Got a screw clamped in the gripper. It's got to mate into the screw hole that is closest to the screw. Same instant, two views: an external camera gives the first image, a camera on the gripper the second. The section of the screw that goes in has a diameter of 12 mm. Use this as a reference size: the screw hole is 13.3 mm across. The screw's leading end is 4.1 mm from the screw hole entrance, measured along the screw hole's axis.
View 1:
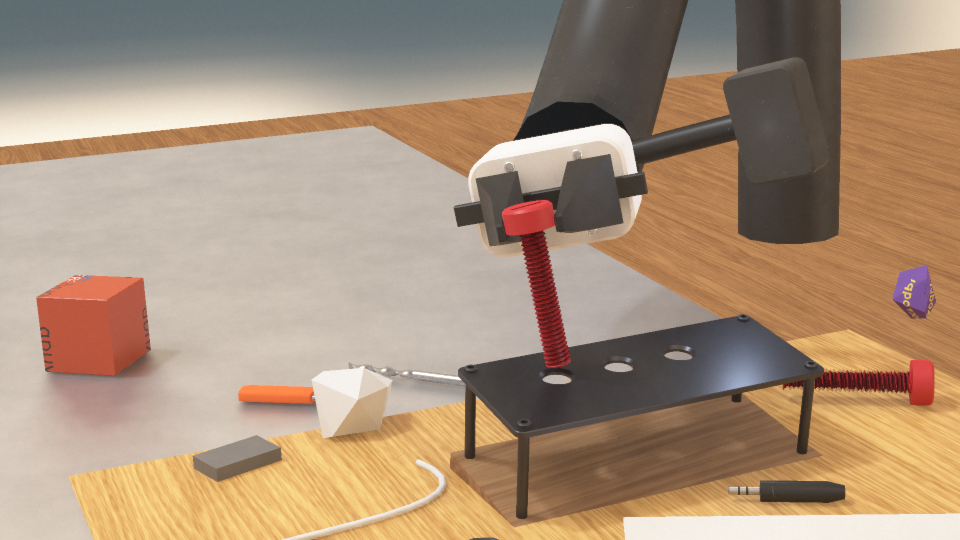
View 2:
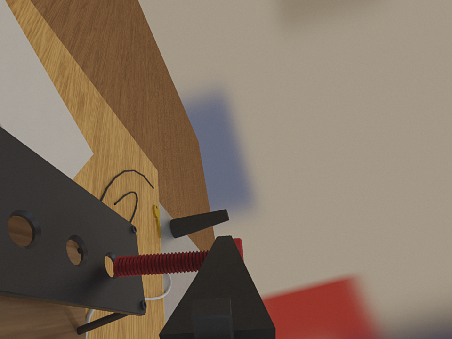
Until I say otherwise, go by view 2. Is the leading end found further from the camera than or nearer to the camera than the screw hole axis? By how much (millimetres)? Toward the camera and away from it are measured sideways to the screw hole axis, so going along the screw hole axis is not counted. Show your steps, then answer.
View 2: leading end at (117, 266), screw hole at (112, 265)
View 1: leading end at (558, 364), screw hole at (557, 375)
Let g be the gap along the axis, d the offset away from view 2's camera, and s the offset downward in view 2
s ≈ 1.8 mm
In view 2 it looks 2.3 mm out along the axis: 0.89 g + 0.45 d = 2.3
In view 1 it looks 5.2 mm out along the axis: 0.89 g - 0.35 d + 0.28 s = 5.2
Solving: g = 4.1 mm, d = -3.0 mm
Final answer: nearer, 3.0 mm
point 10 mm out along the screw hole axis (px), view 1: (557, 355)
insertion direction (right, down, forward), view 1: [-0.01, 0.92, 0.39]
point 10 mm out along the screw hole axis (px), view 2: (128, 259)
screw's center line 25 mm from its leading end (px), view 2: (159, 263)
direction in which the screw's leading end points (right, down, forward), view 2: [-1.00, 0.08, 0.03]
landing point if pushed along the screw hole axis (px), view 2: (110, 269)
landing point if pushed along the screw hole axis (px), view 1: (558, 372)
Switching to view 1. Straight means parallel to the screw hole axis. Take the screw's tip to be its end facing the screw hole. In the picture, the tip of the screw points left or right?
right
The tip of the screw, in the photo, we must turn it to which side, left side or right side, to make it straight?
left
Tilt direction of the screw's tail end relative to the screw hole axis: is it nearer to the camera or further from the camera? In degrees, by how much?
further, 11°
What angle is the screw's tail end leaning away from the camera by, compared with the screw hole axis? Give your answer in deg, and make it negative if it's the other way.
11
